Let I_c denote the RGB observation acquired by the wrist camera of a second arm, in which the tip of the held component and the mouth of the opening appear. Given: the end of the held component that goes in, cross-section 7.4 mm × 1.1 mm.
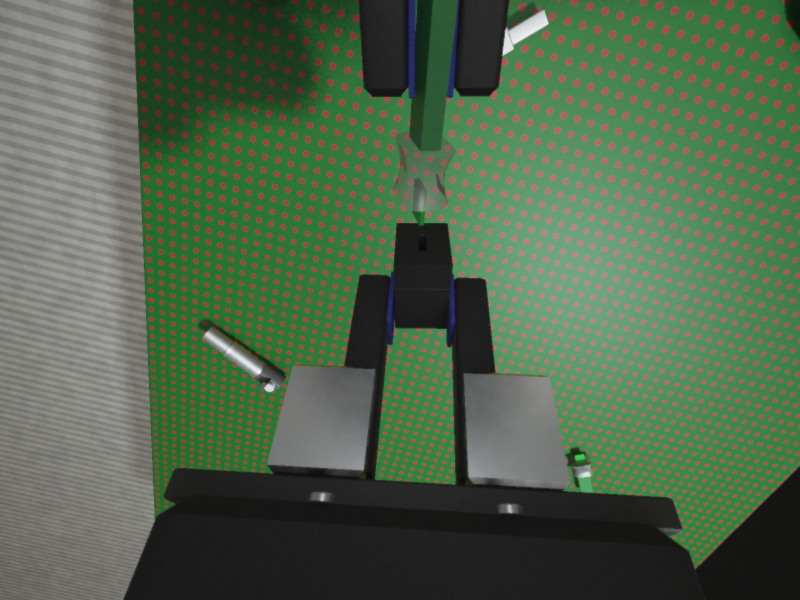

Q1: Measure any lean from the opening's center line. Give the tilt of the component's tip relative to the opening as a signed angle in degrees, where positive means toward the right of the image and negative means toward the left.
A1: -3°

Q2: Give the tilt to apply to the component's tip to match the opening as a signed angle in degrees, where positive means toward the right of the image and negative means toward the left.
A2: +3°

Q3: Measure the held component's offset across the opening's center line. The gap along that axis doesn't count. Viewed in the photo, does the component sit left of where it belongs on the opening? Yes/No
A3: Yes

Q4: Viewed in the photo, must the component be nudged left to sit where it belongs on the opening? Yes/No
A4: No

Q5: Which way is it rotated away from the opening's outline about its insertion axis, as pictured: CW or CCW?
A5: CCW

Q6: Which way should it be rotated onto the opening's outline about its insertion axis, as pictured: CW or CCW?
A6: CW

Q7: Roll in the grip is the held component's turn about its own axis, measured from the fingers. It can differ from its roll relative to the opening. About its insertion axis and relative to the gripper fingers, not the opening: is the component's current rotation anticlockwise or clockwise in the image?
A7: anticlockwise
